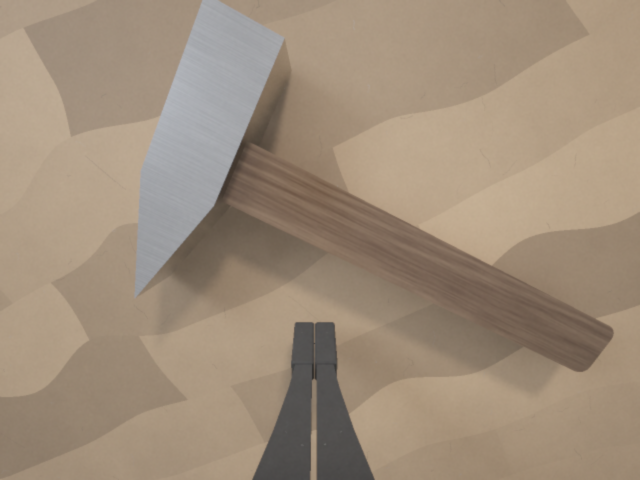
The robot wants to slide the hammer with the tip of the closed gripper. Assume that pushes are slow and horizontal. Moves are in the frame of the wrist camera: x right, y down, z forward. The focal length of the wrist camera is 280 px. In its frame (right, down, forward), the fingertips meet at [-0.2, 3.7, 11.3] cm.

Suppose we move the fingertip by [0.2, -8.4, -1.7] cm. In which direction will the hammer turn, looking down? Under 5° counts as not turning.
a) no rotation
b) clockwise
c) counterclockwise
c

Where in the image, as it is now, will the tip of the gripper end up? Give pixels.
[320, 100]

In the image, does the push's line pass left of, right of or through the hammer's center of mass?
Right of it
